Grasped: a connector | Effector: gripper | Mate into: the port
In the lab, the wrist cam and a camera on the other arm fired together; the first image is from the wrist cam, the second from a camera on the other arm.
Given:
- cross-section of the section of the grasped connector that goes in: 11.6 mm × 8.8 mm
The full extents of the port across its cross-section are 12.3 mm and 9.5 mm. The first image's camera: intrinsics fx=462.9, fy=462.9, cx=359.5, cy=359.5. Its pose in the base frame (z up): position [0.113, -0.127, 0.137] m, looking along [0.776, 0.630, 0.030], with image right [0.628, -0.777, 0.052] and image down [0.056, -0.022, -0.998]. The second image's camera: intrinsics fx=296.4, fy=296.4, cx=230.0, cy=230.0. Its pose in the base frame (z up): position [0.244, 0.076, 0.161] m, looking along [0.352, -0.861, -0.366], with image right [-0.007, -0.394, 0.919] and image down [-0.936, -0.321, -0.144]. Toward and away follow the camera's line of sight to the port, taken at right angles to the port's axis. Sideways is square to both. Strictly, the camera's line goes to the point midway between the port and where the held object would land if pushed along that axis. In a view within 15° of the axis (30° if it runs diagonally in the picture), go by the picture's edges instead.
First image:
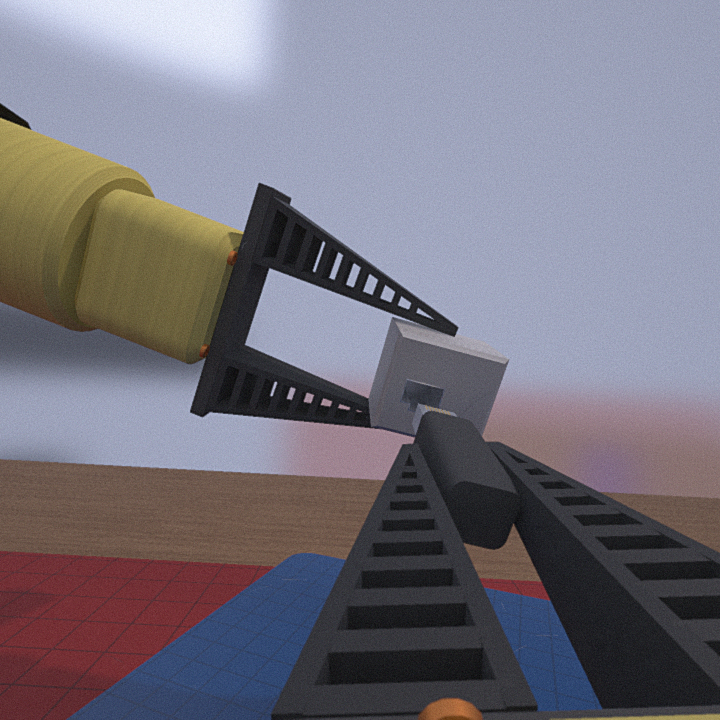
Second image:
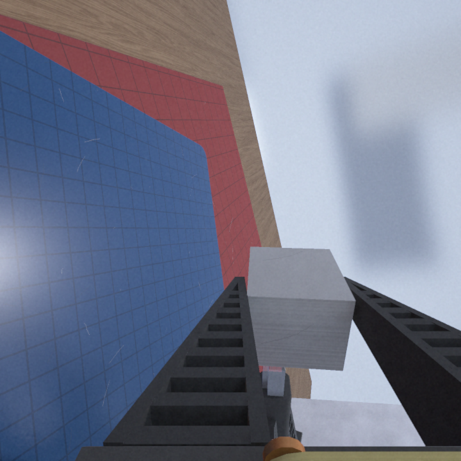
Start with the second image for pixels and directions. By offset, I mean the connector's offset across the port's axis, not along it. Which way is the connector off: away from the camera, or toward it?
away
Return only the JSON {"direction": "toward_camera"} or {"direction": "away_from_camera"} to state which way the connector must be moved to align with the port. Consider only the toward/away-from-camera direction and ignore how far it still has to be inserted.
{"direction": "toward_camera"}
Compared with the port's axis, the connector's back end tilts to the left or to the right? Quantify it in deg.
0.1° left
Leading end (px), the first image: (433, 417)
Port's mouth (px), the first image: (422, 395)
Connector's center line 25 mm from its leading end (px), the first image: (450, 453)
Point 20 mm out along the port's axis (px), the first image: (432, 417)
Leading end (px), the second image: (276, 358)
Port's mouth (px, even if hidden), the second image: (286, 344)
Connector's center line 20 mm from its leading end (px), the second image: (274, 392)
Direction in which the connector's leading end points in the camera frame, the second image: [-0.01, -0.92, -0.38]
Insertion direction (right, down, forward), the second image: [-0.01, -0.93, -0.38]
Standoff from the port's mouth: 10.5 mm
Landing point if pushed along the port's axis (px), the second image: (277, 338)
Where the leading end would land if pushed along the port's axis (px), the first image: (427, 406)
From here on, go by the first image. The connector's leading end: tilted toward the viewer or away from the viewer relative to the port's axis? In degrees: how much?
0.2° toward
